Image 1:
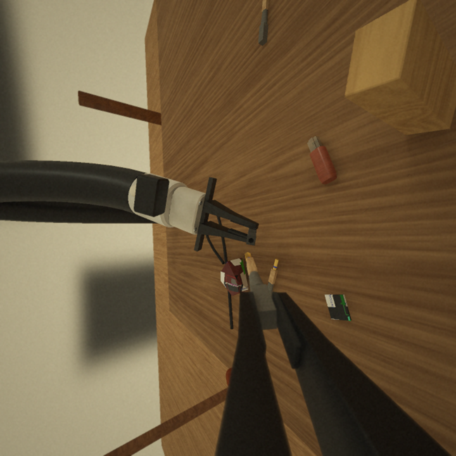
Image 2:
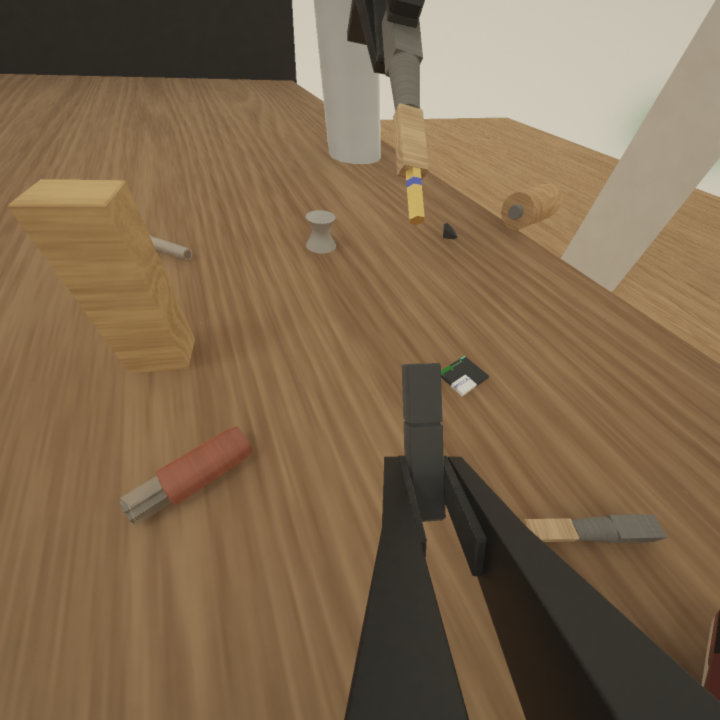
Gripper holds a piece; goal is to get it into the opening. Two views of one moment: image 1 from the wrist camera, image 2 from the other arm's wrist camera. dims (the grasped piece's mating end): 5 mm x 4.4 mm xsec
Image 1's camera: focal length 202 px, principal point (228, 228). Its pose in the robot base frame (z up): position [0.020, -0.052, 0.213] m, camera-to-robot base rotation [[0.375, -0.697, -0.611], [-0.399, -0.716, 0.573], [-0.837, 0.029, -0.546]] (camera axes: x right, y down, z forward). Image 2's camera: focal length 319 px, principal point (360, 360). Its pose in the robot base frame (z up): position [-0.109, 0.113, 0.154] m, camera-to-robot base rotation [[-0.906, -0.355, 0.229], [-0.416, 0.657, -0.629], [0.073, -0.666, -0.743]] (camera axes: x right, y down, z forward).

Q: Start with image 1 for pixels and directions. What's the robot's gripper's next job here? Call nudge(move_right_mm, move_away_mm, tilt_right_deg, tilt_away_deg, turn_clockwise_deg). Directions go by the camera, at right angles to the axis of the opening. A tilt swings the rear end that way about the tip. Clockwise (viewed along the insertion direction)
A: nudge(1.4, 0.1, -9, 0, 12)
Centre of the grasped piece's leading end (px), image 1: (247, 254)
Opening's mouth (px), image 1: (251, 240)
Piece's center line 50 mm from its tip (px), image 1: (257, 287)
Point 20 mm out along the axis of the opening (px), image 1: (250, 246)
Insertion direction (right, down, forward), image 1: [0.14, -0.22, 0.97]
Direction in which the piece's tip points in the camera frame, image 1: [-0.01, -0.24, 0.97]
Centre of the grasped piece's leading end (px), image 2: (417, 220)
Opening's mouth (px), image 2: (420, 363)
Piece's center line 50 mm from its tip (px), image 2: (405, 79)
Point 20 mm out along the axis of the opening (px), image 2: (418, 296)
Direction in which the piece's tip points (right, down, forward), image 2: [0.05, 0.98, -0.17]
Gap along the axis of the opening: 42 mm
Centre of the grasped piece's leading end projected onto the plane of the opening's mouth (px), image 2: (421, 363)
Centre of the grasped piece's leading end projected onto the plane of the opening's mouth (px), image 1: (249, 240)
